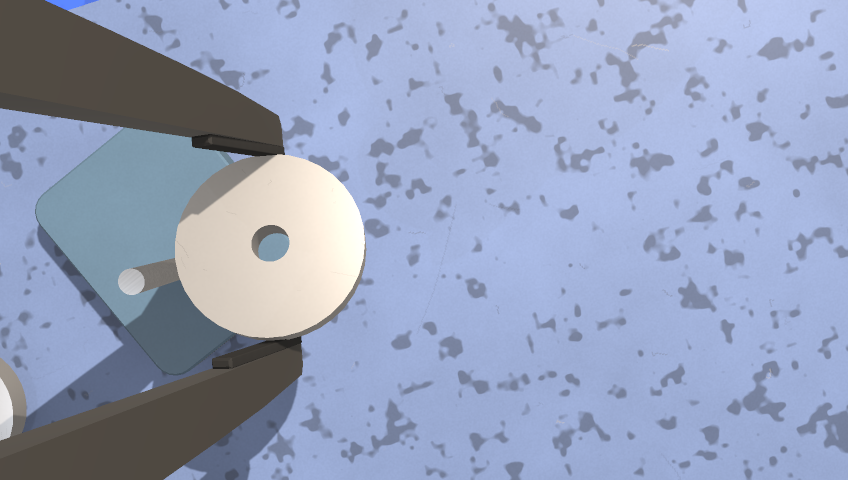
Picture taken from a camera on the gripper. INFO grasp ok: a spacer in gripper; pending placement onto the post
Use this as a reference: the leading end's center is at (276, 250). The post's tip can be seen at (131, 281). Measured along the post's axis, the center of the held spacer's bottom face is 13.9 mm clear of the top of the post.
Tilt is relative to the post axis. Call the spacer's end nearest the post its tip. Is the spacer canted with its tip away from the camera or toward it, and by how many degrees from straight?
Tip away from the camera, 7°

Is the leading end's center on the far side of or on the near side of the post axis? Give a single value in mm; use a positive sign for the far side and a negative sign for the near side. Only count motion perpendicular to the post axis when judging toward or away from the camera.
-40.1

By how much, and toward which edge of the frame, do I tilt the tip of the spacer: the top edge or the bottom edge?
15° toward the top edge

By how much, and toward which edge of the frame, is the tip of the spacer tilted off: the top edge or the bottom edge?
15° toward the bottom edge

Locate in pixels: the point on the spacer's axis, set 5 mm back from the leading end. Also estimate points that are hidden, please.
(272, 245)

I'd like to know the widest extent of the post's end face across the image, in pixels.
27 px

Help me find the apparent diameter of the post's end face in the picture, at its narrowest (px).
26 px

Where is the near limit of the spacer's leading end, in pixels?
(363, 227)

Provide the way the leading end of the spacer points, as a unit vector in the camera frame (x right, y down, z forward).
[-0.04, 0.23, 0.97]

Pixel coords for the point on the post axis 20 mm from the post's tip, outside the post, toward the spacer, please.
(93, 292)

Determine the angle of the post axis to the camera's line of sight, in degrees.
23°

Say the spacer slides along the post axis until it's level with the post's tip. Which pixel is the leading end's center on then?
(288, 246)

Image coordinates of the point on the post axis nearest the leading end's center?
(106, 288)
